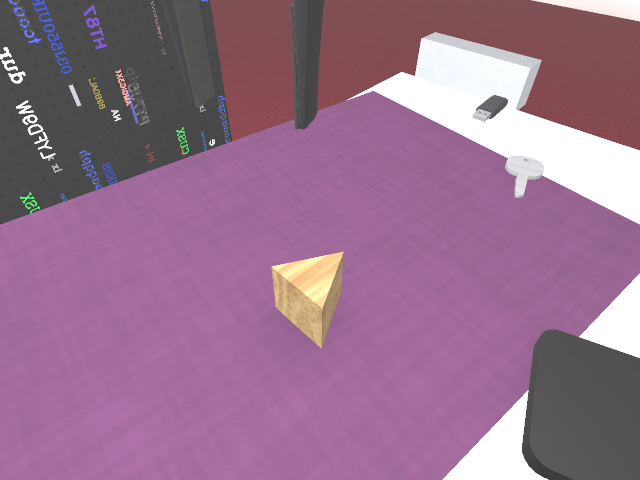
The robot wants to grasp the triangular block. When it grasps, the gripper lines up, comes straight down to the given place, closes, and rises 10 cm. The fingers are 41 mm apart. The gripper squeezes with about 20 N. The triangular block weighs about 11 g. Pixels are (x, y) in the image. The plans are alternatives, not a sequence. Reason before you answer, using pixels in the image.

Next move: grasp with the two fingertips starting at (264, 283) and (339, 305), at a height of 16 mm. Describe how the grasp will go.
Way in: clear.
The fingers overlap it by 17 mm from their tips.
Width at the pads: 30 mm
Once gripped, the pads press on it head-on.
Weight: about 11 g
Center of mass: (312, 295), 5 mm horizontally from the middle of where it's gripped
The pads can hold that.
Answer: It's held firmly, and lifts cleanly.

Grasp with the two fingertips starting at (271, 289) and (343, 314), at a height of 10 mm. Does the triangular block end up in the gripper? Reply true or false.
Way in: clear.
The fingers overlap it by 23 mm from their tips.
Width at the pads: 30 mm
Once gripped, the pads press on it head-on.
Weight: about 11 g
Center of mass: (312, 295), 5 mm horizontally from the middle of where it's gripped
The pads can hold that.
Answer: true

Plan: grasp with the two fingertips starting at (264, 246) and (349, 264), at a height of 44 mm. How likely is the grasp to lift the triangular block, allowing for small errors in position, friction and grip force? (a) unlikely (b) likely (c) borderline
Way in: clear.
Between the pads: nothing. They close 11 mm short of it.
Answer: a

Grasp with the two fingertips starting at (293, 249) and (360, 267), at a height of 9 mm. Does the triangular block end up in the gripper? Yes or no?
Way in: clear.
Between the pads: nothing. They close 8 mm to the side of it.
Answer: No

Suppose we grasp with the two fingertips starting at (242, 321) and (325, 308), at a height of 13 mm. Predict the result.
Way in: a finger hits the triangular block at (330, 288).
Answer: A finger hits the triangular block on the way in.

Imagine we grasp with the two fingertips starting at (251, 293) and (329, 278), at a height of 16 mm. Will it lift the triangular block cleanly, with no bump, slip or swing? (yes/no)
Way in: a finger hits the triangular block at (331, 254).
Answer: no
